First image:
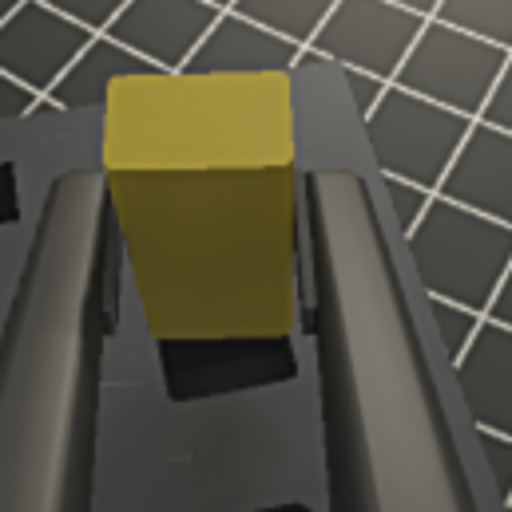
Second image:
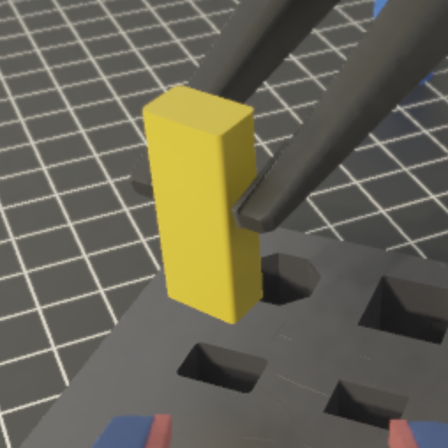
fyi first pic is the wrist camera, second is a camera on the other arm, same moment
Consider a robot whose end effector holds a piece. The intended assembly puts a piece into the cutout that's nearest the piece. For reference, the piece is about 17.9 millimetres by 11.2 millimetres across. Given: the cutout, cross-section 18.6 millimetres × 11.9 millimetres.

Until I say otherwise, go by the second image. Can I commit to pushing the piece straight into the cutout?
No. Twist the piece 12 deg counterclockwise, as seen from its rear end. Then guide it straight in.
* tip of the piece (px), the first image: (220, 298)
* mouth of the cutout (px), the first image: (226, 355)
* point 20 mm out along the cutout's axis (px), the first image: (220, 303)
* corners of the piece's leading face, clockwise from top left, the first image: (150, 262), (290, 258), (293, 335), (148, 338)
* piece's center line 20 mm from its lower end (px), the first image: (211, 230)
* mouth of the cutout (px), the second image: (222, 367)
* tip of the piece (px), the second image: (215, 295)
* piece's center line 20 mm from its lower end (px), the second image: (207, 217)
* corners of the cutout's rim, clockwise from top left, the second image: (197, 341), (270, 359), (249, 394), (174, 374)
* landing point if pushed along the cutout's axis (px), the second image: (222, 367)
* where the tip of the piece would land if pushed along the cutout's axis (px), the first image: (226, 354)
